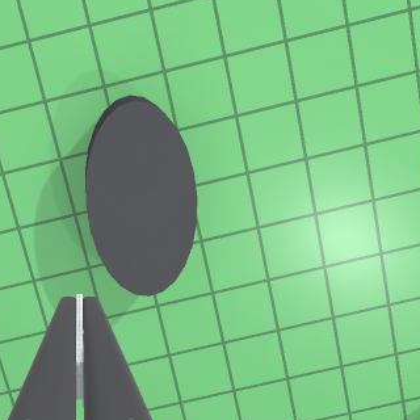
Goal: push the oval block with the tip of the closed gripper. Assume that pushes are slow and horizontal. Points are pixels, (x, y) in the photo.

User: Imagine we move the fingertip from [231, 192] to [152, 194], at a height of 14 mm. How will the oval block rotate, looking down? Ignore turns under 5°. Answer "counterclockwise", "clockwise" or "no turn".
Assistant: no turn
